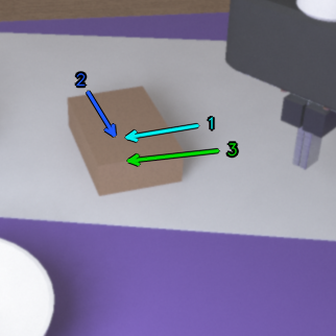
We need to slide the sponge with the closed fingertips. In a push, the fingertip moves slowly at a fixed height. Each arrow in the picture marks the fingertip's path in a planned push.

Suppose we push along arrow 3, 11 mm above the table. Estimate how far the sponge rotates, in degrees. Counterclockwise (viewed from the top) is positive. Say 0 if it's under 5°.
-31

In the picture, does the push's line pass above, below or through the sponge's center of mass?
Below it

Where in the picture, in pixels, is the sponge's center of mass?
(122, 137)

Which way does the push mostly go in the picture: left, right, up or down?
left

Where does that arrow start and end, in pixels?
From (217, 150) to (129, 160)
